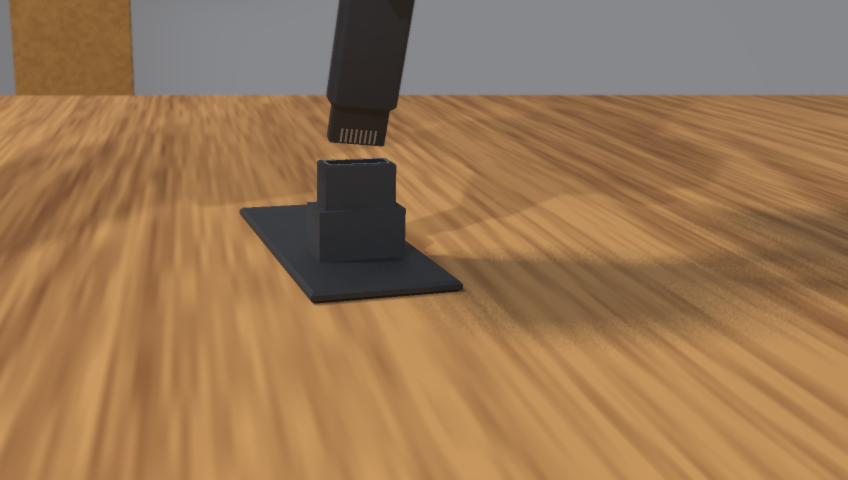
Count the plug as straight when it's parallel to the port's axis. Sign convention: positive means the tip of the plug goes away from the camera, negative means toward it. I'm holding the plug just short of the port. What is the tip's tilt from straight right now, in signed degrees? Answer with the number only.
12

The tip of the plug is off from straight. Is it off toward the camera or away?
away

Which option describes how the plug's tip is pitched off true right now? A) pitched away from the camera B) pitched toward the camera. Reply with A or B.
A

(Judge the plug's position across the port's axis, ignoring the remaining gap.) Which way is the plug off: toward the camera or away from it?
Away from the camera, 2.4 mm.

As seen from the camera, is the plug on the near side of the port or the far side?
far

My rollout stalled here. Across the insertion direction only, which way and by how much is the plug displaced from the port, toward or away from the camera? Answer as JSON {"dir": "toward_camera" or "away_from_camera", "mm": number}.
{"dir": "away_from_camera", "mm": 2.4}

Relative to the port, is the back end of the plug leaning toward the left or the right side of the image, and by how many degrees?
Toward the right side, 8 degrees

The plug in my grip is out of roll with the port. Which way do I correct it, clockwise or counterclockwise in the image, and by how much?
Counterclockwise, by 6°.
